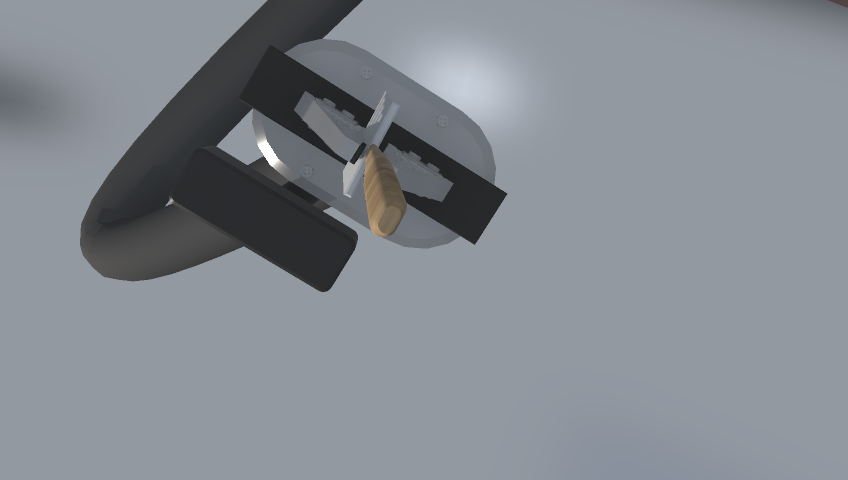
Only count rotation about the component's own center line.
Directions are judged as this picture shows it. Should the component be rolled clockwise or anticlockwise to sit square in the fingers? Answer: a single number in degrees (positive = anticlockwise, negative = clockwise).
-3.3
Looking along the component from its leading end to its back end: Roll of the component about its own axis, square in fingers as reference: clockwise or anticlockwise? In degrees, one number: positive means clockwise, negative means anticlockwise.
-3.3
